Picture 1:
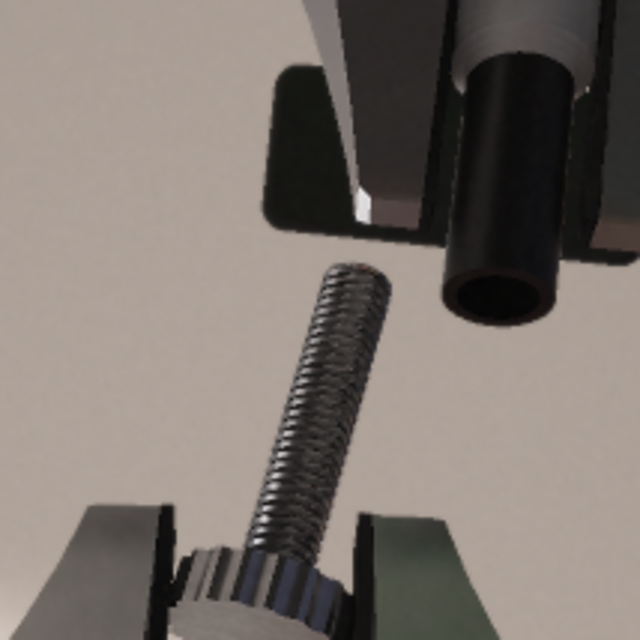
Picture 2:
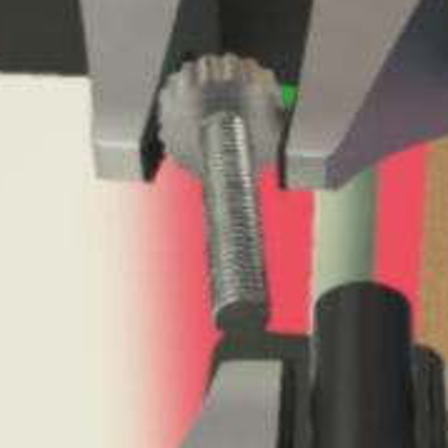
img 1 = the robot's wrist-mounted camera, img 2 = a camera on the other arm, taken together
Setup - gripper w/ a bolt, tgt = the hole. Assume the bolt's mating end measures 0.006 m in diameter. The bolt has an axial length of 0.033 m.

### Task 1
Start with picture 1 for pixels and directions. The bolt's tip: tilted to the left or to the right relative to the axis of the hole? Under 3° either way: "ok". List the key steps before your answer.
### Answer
Tip at (358, 282)
30 mm back along its center line: (264, 609)
If it were straight, that would be at (312, 626)
The difference has a component of 48.3 px to the left
At about 13.15 px/mm, that's 48.3 / 13.15 = 3.7 mm
Its rear end leans asin(3.7 / 30) = 7° that way, so its tip points to the right
So: right
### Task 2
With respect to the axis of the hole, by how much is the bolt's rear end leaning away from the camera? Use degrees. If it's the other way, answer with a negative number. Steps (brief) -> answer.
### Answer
If it were straight, the bolt would be seen about 59° from end-on
It's seen about 56° from end-on
Its rear end leans 59 - 56 = 3° nearer to the camera, so its tip points further from the camera
So: -3
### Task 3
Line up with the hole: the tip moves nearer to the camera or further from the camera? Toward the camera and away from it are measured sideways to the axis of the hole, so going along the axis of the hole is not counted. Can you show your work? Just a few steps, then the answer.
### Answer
Tip at (358, 282), hole at (498, 298)
Gap along the axis ≈ 1.4 mm
Pushed straight in, it lands at (360, 267)
Its miss has a component of 18.4 px nearer to the camera
Scale that way ≈ 6.39 px/mm
Offset = 18.4 / 6.39 = 2.9 mm
So: further
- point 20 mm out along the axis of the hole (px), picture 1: (475, 519)
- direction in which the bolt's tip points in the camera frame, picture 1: [0.27, -0.90, 0.34]
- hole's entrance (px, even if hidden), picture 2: (362, 314)
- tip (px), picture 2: (242, 319)
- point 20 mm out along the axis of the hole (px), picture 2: (362, 165)
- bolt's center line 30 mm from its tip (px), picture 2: (224, 123)
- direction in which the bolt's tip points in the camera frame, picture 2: [0.12, 0.79, -0.60]
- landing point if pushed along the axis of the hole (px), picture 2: (241, 331)
